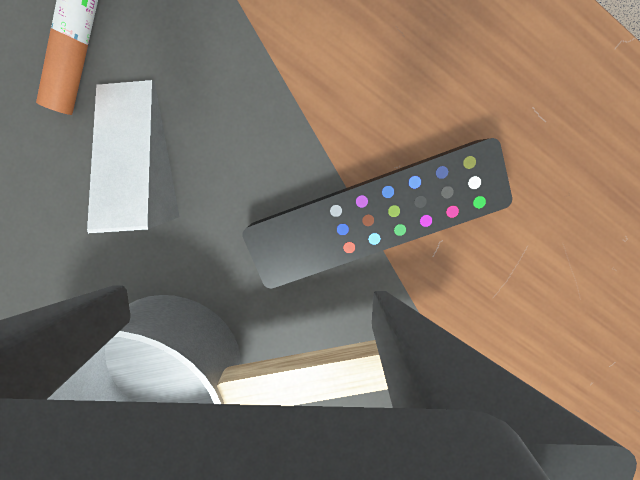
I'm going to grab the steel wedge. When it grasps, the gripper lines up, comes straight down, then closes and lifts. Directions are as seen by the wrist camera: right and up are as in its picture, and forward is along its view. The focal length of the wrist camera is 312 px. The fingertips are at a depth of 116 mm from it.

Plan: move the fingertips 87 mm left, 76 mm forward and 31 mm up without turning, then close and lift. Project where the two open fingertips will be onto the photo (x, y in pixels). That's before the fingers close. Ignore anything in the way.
[64, 228] and [210, 231]

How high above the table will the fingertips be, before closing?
13 mm

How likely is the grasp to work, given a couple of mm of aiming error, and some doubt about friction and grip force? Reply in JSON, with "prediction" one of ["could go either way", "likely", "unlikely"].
{"prediction": "likely"}
